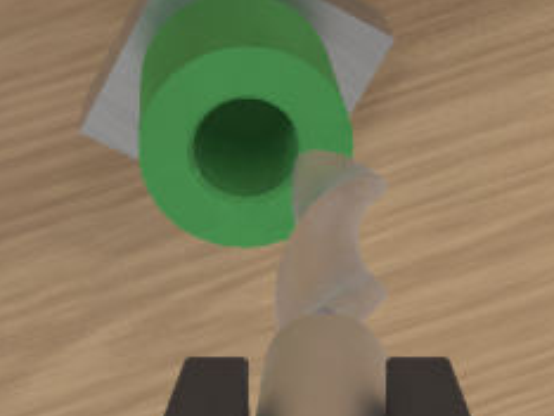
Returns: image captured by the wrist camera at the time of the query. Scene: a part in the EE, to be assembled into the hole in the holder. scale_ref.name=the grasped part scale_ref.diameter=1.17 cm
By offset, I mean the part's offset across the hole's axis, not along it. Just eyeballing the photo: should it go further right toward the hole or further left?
It should go further left.
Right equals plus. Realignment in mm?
-10.7 mm
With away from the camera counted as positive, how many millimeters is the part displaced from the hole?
2.4 mm
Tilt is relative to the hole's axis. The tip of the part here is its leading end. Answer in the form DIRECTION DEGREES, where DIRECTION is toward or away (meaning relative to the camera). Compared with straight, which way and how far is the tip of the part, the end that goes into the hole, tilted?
away 2
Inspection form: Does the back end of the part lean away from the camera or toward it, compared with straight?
The back end leans 2° toward the camera.
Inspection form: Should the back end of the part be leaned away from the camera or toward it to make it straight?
The back end should be leaned 2° away from the camera.
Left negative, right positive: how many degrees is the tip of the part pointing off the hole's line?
8°
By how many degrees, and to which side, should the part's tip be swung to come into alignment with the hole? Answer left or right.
8 degrees, left
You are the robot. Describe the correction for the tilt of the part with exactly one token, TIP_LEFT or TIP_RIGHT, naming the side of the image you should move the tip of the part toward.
TIP_LEFT
